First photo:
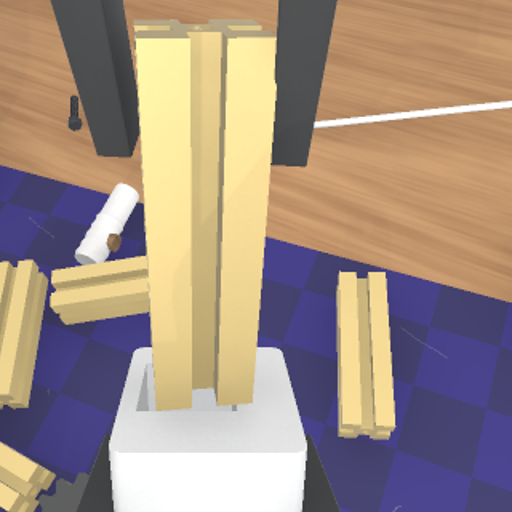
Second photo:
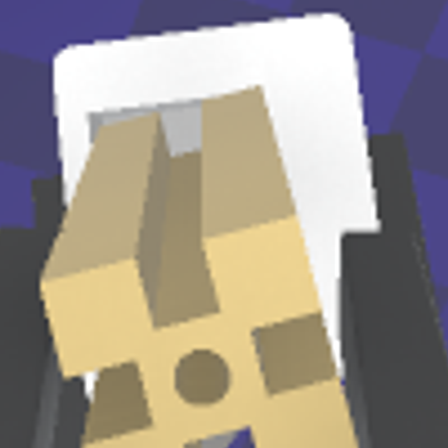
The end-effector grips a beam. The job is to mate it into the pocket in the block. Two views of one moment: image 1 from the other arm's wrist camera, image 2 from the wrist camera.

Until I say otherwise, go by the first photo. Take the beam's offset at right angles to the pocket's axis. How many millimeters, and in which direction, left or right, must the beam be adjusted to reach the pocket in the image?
2.5 mm, left
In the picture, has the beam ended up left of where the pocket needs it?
No
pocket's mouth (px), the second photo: [181, 188]
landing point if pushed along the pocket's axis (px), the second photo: [202, 186]
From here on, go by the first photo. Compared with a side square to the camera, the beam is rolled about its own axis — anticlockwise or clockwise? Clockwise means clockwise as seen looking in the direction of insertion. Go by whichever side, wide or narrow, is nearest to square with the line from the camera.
anticlockwise
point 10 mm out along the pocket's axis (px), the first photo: [187, 344]
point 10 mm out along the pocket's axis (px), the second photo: [177, 188]
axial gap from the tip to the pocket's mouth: 2.5 mm
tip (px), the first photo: [199, 375]
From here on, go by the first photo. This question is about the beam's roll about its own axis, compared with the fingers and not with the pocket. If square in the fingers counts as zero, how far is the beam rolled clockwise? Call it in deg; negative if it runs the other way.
-15
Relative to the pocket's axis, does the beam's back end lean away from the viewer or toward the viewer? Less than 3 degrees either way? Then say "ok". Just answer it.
toward
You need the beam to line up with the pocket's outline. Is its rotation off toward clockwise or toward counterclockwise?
It's off toward counterclockwise.
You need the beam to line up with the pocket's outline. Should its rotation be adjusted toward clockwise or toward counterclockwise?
It should be adjusted toward clockwise.
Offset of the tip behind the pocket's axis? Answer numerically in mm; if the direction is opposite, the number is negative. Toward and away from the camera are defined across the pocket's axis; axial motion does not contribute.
-0.2
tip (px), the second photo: [201, 186]
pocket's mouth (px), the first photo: [188, 385]
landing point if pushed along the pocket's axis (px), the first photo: [199, 385]
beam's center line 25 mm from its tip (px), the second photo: [201, 236]
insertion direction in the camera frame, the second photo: [0.02, 0.20, 0.98]
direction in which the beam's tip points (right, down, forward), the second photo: [-0.02, 0.00, 1.00]
